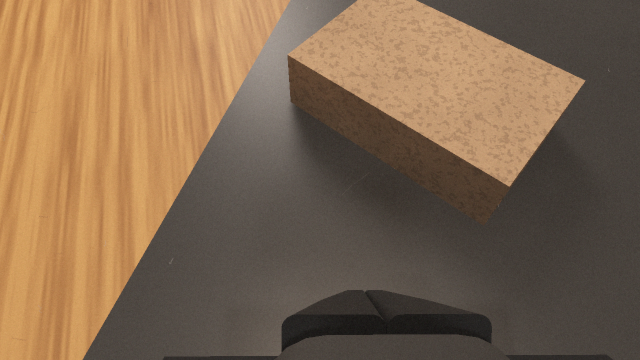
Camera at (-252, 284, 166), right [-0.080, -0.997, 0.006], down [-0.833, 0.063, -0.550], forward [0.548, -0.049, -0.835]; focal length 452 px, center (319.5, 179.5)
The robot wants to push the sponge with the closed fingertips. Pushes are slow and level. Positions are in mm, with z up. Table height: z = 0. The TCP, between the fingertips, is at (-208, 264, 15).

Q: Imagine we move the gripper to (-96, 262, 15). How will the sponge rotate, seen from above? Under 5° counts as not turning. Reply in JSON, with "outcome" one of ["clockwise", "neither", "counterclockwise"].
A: {"outcome": "clockwise"}
